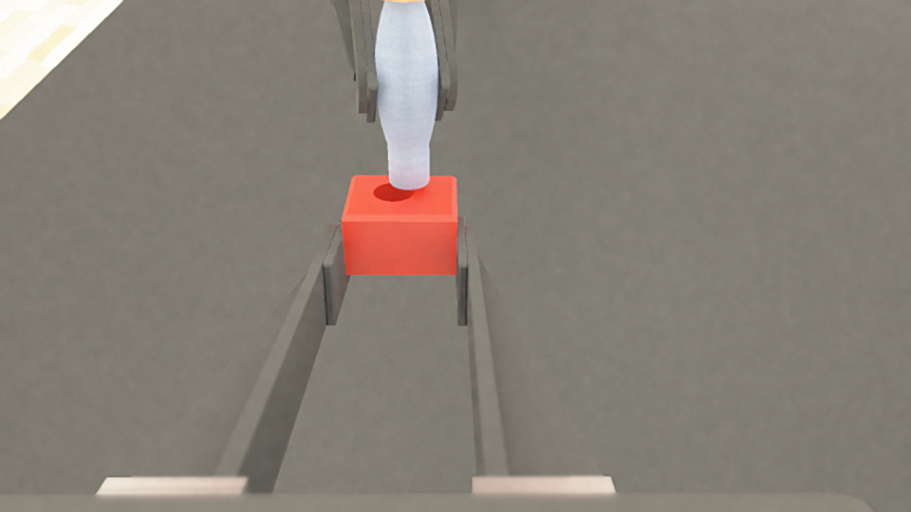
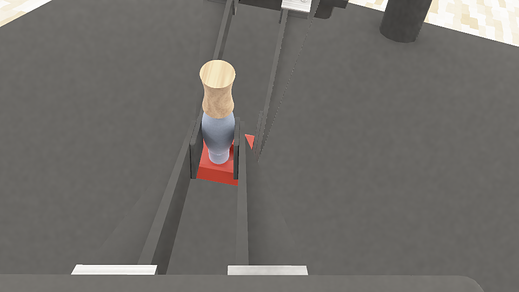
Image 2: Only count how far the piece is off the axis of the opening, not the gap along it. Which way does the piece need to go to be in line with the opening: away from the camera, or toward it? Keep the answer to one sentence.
It needs to go away from the camera.
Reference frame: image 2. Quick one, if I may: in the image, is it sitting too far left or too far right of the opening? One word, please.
left
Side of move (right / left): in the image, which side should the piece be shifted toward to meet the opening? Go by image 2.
Right
